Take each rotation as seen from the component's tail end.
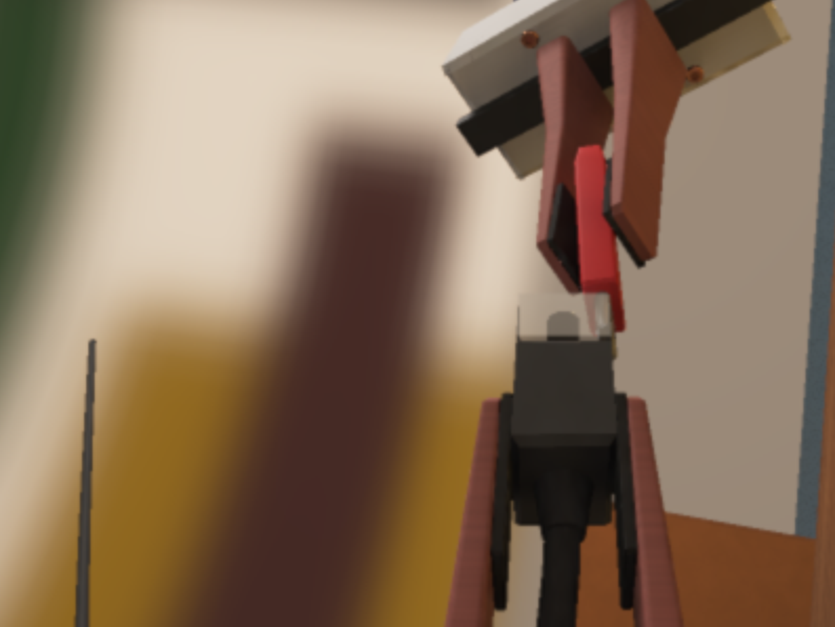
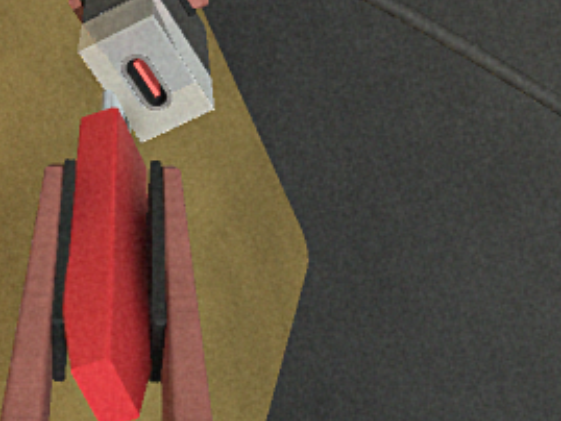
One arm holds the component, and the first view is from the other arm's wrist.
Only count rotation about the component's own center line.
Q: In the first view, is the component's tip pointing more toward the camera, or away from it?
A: Toward
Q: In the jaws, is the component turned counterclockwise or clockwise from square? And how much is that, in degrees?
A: 23° counterclockwise
